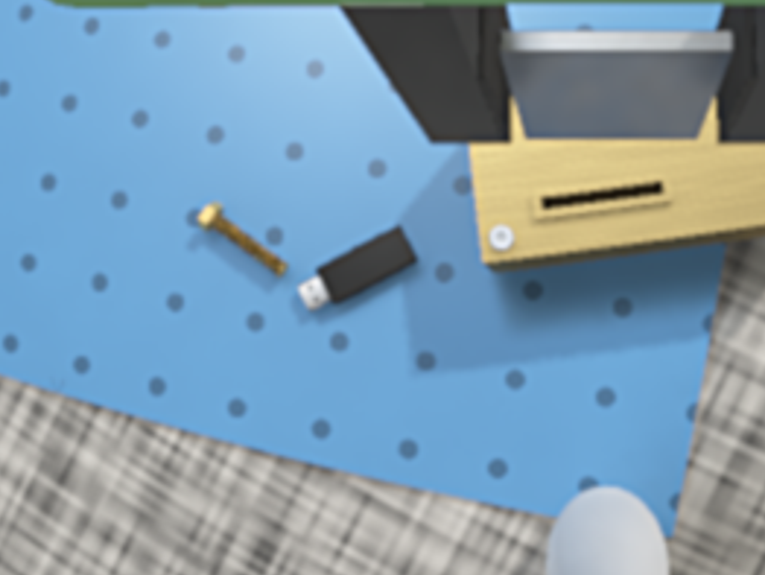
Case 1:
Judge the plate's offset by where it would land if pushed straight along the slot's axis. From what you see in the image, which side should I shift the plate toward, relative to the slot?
The left
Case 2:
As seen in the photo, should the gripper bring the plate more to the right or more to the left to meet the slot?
It should bring it more to the left.
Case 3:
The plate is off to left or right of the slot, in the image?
Right
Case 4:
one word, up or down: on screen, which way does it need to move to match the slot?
up
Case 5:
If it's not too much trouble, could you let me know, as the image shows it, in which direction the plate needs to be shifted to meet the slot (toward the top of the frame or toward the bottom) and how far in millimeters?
Toward the top of the frame, 3 mm
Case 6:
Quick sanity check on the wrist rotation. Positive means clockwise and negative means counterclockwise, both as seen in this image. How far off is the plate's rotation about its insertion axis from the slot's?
8°
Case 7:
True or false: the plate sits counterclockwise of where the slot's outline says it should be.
False.
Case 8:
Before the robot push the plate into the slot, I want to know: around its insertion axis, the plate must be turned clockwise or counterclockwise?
Counterclockwise
